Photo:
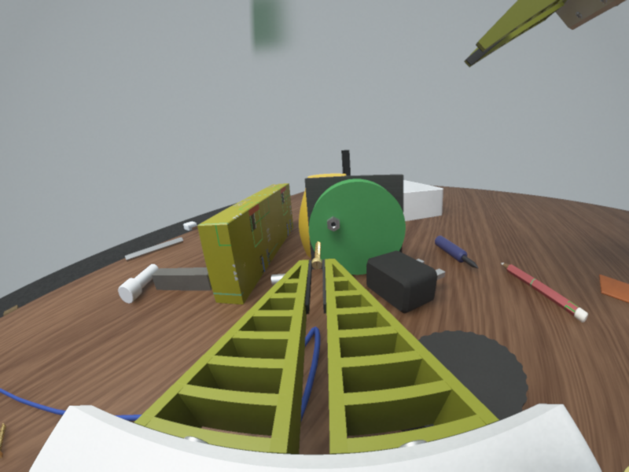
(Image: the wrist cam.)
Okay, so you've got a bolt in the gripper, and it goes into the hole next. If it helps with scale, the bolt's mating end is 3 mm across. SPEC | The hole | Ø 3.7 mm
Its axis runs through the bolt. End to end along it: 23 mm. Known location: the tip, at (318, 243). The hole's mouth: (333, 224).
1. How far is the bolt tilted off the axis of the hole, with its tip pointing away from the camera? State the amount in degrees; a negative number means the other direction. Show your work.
If it were straight, the bolt would be seen about 21° from end-on
It's seen about 29° from end-on
Its tail end leans 29 - 21 = 8° away from the camera, so its tip points toward the camera
Final answer: -8
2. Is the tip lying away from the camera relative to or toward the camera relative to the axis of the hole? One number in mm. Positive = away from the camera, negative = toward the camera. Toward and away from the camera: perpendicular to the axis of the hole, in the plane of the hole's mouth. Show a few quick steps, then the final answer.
Tip at (318, 243), hole at (333, 224)
Gap along the axis ≈ 38.9 mm
Pushed straight in, it lands at (322, 224)
Its miss has a component of 1.6 px away from the camera
Scale that way ≈ 1.32 px/mm
Offset = 1.6 / 1.32 = 1.2 mm
Final answer: 1.2
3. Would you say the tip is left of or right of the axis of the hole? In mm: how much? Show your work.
Tip at (318, 243), hole at (333, 224)
Gap along the axis ≈ 38.9 mm
Pushed straight in, it lands at (322, 224)
Its miss has a component of 11.0 px left
Scale that way ≈ 1.37 px/mm
Offset = 11.0 / 1.37 = 8.0 mm
Final answer: left, 8.0 mm
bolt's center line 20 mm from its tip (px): (317, 262)
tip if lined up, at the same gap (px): (332, 243)
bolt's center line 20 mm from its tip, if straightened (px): (315, 257)
